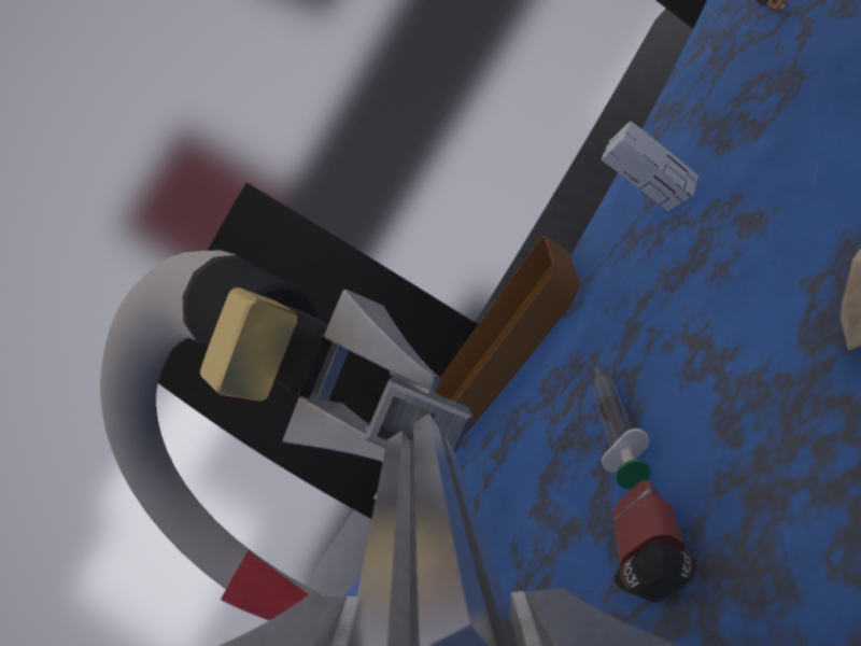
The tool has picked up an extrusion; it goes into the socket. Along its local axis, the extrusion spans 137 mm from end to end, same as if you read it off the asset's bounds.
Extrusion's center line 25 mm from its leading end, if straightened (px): [419, 463]
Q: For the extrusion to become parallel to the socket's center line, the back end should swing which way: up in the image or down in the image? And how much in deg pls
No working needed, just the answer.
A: Up, 1°
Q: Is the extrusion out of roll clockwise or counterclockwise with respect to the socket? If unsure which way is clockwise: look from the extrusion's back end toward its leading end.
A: Clockwise
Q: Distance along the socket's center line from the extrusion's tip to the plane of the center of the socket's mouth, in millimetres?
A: Can't tell exactly when looking along the axis: about 13 to 36 mm. A side view would settle it.
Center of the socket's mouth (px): [405, 425]
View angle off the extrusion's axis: 15°
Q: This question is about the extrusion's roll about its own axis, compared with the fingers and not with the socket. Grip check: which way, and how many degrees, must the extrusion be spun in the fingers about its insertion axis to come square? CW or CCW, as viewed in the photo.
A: CW 31°
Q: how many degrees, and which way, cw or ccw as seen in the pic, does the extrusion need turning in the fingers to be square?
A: 31° cw
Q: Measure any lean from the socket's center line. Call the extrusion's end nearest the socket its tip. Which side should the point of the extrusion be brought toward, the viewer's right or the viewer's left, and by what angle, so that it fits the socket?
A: The viewer's right, 3°
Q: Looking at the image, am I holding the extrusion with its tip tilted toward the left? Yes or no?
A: Yes
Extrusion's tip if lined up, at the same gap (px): [402, 437]
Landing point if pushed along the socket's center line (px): [422, 433]
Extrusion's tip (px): [421, 446]
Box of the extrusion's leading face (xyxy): [387, 413, 455, 478]
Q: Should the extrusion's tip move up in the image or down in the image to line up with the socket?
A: Up
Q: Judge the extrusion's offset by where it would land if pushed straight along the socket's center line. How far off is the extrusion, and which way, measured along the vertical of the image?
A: 4 mm toward the bottom
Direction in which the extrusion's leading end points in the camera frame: [-0.04, 0.00, 1.00]
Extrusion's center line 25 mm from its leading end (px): [423, 465]
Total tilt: 3°
